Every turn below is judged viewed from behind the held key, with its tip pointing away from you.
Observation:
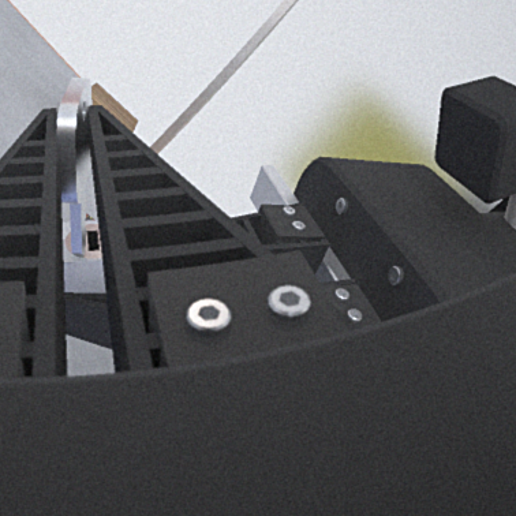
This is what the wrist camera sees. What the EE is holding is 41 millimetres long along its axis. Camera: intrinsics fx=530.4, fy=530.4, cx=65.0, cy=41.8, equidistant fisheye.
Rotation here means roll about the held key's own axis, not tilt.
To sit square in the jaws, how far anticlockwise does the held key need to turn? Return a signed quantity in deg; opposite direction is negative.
+11
